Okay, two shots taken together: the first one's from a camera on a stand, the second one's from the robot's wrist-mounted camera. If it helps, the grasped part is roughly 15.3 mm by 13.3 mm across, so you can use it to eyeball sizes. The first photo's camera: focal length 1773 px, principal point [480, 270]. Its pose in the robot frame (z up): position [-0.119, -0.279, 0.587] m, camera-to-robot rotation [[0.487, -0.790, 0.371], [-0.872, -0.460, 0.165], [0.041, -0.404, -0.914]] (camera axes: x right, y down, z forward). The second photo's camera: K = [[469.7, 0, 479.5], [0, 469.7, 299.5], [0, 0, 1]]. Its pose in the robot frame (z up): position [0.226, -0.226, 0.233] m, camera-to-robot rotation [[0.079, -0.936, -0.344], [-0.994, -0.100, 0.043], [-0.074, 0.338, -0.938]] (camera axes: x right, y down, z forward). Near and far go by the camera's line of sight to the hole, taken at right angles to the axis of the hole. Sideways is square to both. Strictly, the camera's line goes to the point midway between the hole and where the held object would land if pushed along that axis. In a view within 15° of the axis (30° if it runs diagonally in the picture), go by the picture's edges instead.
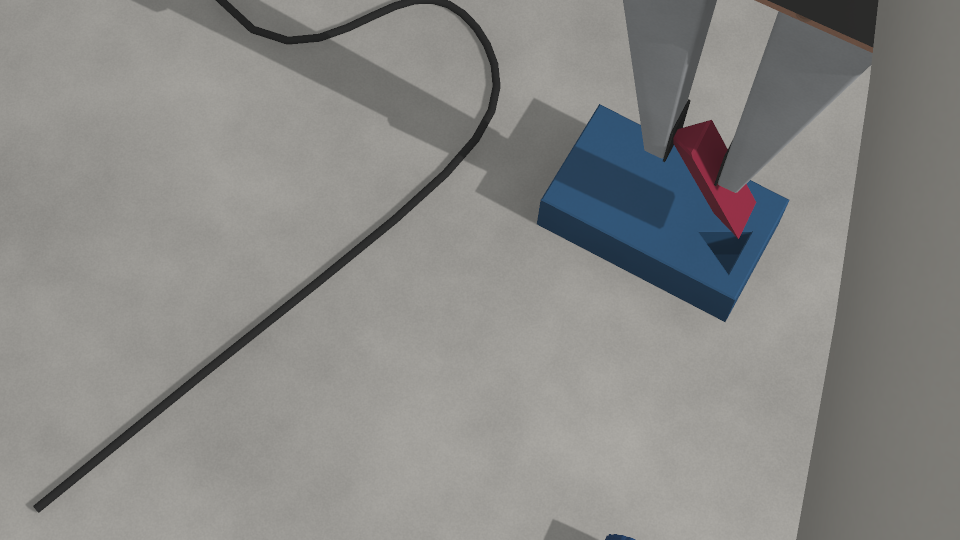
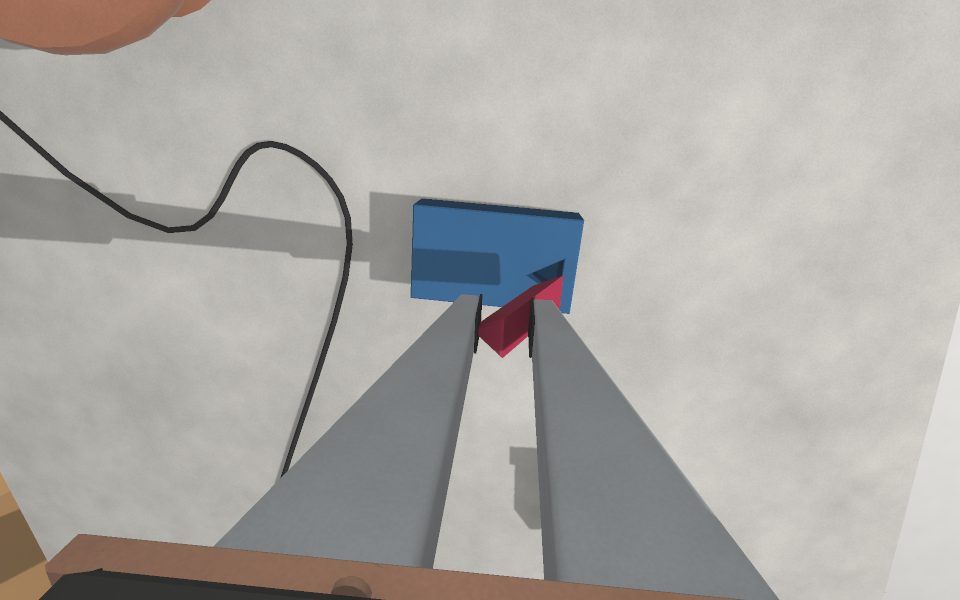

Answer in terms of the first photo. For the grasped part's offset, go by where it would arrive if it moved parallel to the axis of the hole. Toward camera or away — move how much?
0.9 mm toward the camera.
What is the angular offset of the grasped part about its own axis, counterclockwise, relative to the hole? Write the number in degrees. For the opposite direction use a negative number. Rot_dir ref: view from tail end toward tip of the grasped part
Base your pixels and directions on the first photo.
2
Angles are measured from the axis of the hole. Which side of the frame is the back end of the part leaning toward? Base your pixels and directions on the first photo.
Left
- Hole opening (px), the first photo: [726, 245]
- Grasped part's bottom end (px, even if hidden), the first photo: [736, 219]
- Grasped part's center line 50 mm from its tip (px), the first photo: [691, 137]
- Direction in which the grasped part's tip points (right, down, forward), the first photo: [0.41, 0.50, 0.76]
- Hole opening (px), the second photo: [549, 277]
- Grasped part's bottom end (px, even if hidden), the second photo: [552, 289]
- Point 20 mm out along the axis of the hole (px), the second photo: [552, 291]
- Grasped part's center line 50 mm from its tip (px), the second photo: [493, 334]
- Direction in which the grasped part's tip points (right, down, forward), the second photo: [0.53, -0.33, 0.78]
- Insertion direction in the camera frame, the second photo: [0.07, -0.34, 0.94]
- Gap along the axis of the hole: 0.0196 m
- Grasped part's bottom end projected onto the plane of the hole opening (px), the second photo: [549, 276]
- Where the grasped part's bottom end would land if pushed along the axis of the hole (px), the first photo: [727, 243]
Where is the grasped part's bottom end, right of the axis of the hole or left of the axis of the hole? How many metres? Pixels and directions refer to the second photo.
Right, 0.0003 m
